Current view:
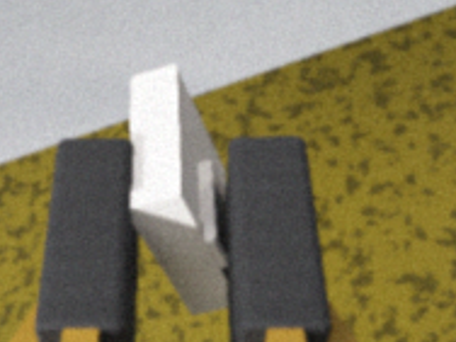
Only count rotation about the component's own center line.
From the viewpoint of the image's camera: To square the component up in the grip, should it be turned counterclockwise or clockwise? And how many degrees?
clockwise, 19 degrees

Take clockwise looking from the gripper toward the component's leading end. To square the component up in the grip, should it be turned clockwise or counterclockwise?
clockwise
